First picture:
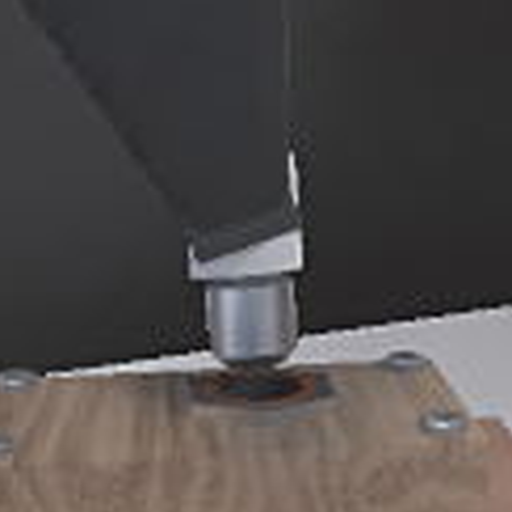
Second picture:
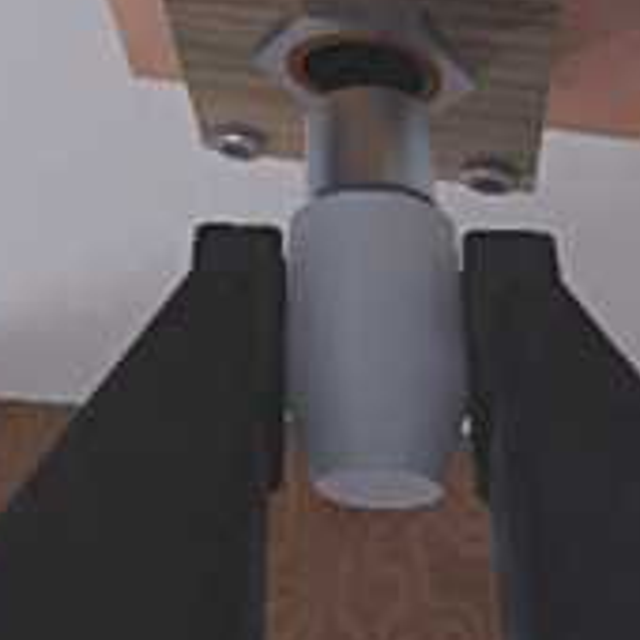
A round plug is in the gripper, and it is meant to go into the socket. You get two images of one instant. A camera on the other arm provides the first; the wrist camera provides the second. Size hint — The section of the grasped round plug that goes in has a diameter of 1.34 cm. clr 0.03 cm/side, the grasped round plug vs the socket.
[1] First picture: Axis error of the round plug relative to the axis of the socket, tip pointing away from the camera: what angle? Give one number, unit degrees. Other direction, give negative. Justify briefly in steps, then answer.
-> If it were straight, the round plug would be seen about 74° from end-on
It's seen about 81° from end-on
Its rear end leans 81 - 74 = 7° away from the camera, so its tip points towards the camera
So: -7
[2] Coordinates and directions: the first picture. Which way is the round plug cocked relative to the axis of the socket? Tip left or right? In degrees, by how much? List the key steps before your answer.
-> Tip at [256, 363]
10 mm back along its center line: [249, 297]
If it were straight, that would be at [254, 299]
The difference has a component of 4.1 px left
At about 6.63 px/mm, that's 4.1 / 6.63 = 0.6 mm
Its rear end leans asin(0.6 / 10) = 3° that way, so its tip points right
So: right, 3°
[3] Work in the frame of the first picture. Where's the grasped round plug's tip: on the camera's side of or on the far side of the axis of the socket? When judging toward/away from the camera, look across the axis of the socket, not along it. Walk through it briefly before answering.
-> The first picture: tip at [256, 363], socket at [260, 387]
The second picture: tip at [368, 103], socket at [363, 73]
Let g be the gap along the axis, d the offset away from the first picture's camera, and s the offset to the right in the first picture
s ≈ -0.5 mm
In the first picture it looks 3.7 mm out along the axis: 0.96 g + 0.29 d = 3.7
In the second picture it looks 0.8 mm across the axis (right is positive): 1.0 d + 0.03 s = 0.8
Solving: g = 3.6 mm, d = 0.8 mm
So: far side
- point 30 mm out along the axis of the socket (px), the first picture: [254, 188]
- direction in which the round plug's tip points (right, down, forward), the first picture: [0.10, 0.97, 0.21]
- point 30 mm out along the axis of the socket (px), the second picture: [329, 365]
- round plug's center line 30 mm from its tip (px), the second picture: [376, 405]
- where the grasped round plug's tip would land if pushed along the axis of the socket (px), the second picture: [371, 72]
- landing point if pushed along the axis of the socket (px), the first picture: [256, 386]
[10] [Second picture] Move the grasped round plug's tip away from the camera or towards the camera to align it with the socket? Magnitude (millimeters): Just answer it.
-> away, 0.6 mm
